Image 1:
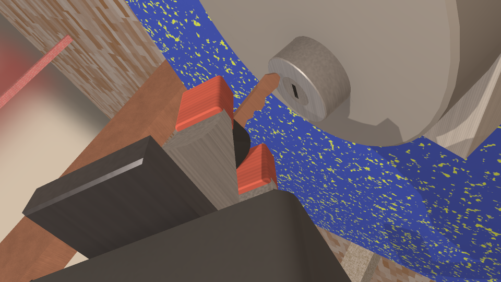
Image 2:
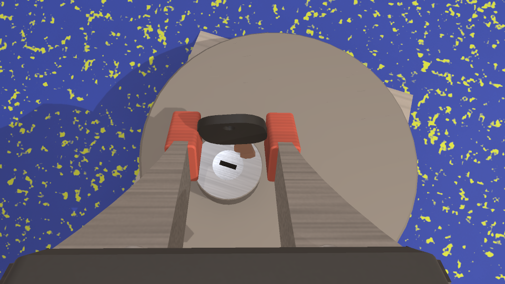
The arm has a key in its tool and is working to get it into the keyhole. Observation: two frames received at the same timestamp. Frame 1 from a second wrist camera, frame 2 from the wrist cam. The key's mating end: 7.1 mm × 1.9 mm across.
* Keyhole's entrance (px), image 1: (295,91)
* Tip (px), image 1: (277,74)
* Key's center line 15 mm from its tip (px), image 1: (251,106)
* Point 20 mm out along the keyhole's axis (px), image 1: (255,126)
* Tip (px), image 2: (247,156)
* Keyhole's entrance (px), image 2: (228,165)
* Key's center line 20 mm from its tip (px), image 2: (240,142)
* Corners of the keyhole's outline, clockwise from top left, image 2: (220,160), (237,165), (235,169), (219,164)
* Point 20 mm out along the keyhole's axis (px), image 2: (227,150)
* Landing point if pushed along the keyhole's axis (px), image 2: (247,157)
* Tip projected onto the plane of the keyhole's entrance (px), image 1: (280,71)
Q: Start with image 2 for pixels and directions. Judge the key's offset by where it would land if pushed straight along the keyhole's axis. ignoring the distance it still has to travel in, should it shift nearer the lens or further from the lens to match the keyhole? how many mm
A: nearer the lens, 3.8 mm
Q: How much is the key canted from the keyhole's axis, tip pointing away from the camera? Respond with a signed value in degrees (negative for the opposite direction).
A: 2.2
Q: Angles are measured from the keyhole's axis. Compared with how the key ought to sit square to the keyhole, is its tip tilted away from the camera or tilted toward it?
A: Away from the camera
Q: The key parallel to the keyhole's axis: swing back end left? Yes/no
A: No
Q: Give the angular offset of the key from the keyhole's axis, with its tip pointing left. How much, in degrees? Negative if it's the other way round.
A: -10.9
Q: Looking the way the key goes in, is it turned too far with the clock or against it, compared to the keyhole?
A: Against it
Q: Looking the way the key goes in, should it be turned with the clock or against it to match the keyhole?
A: With it
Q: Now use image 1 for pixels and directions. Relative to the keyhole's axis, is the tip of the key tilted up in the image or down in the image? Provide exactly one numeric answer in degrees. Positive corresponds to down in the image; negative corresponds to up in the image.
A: -10.1
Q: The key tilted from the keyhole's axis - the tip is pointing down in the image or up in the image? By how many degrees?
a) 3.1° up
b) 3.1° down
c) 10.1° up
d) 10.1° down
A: c
